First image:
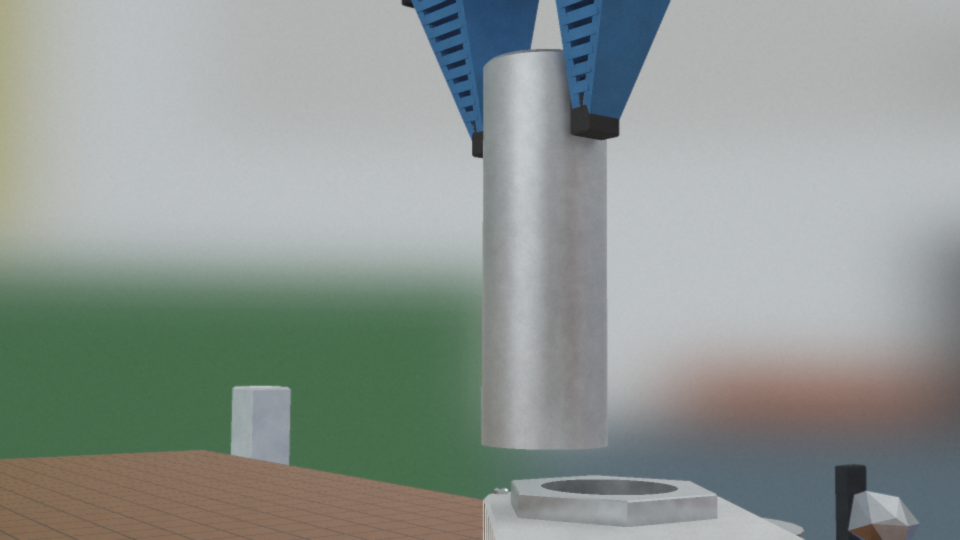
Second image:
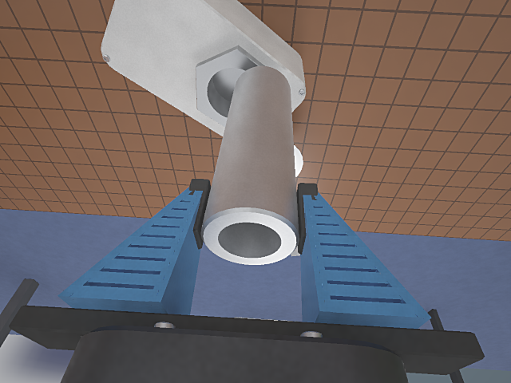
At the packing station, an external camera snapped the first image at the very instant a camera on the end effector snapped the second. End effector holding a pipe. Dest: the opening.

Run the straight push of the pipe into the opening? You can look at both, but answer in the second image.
No. Move the pipe 17 mm left and 9 mm away from the camera. Then push it straight in.
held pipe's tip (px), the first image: (544, 444)
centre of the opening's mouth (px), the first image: (609, 486)
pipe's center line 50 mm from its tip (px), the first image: (544, 265)
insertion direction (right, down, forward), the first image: [-0.01, 1.00, -0.08]
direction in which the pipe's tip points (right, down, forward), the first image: [-0.01, 1.00, -0.08]
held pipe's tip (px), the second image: (262, 94)
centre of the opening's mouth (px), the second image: (234, 95)
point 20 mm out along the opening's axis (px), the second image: (230, 111)
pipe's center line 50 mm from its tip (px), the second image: (258, 143)
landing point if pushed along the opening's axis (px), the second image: (262, 86)
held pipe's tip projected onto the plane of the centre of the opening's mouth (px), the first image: (544, 481)
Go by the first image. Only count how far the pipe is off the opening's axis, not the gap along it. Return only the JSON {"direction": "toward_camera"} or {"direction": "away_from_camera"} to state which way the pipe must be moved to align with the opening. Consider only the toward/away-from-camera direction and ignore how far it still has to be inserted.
{"direction": "toward_camera"}
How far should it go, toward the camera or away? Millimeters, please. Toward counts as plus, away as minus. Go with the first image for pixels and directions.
+9 mm
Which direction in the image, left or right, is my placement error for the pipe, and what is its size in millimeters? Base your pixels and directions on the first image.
Left, 18 mm
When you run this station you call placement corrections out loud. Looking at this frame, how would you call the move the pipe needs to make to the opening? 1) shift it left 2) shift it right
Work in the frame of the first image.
2
